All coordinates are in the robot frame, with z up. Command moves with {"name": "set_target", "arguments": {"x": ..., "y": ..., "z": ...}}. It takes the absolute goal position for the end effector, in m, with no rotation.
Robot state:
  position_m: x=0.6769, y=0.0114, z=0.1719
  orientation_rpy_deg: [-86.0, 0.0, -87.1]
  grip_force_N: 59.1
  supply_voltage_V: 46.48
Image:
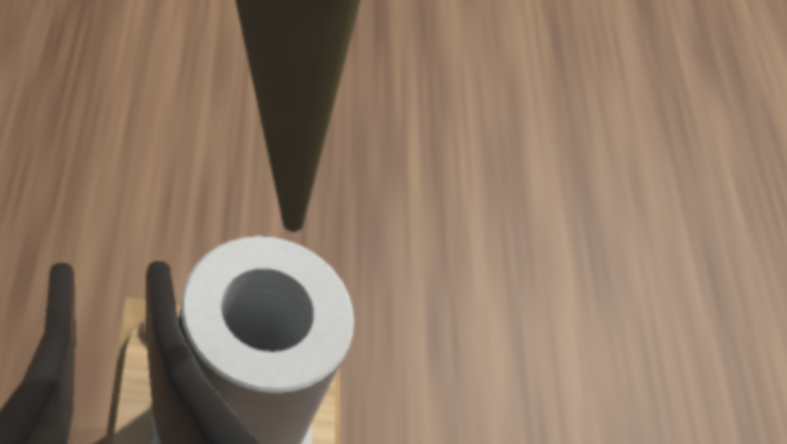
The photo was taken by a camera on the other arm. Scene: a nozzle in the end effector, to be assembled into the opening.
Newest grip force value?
59.1 N
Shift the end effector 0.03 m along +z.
{"name": "set_target", "arguments": {"x": 0.6769, "y": 0.0114, "z": 0.2019}}
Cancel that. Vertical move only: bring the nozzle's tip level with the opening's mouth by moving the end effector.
{"name": "set_target", "arguments": {"x": 0.6769, "y": 0.0114, "z": 0.1493}}
